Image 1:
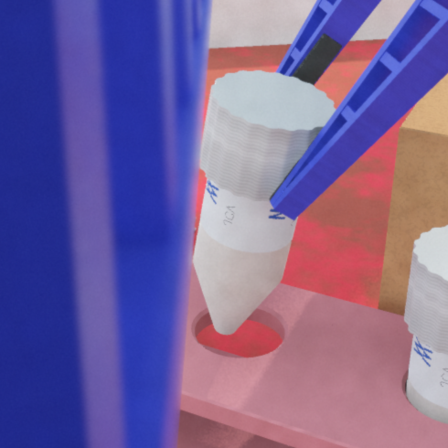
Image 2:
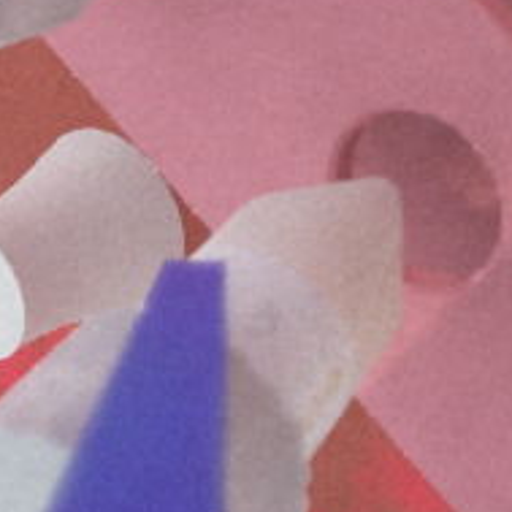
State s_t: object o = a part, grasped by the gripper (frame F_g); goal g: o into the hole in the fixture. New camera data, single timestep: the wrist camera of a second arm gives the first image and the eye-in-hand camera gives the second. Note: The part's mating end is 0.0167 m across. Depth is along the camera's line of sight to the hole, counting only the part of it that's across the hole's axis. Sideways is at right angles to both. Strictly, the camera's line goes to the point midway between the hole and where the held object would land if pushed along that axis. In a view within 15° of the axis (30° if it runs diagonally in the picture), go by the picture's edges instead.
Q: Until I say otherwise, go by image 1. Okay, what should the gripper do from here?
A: Swing the part's tail end 8 deg to the left and 5 deg away from the viewer, pivoting on its leading end. Move the part 2.8 mm to the right and 0.6 mm away from the viewer. Then push it straight in.

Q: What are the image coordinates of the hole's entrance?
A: (239, 328)

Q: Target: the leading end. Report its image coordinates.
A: (225, 327)

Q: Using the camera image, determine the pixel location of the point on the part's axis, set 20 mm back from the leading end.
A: (243, 242)

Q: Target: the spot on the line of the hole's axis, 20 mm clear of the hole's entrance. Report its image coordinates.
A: (243, 237)

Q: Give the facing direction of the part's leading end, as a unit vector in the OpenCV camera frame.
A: [-0.18, 0.84, 0.51]

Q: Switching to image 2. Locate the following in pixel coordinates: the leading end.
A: (381, 196)

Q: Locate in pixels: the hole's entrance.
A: (411, 203)

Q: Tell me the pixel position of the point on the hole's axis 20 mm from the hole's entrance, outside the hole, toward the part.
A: (290, 287)

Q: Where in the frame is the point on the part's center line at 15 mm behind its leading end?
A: (309, 280)

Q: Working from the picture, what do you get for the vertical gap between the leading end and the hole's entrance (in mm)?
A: 0.5

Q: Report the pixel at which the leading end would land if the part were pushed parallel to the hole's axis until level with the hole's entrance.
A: (384, 195)

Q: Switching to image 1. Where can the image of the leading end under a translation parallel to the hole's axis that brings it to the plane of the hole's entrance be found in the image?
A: (224, 329)
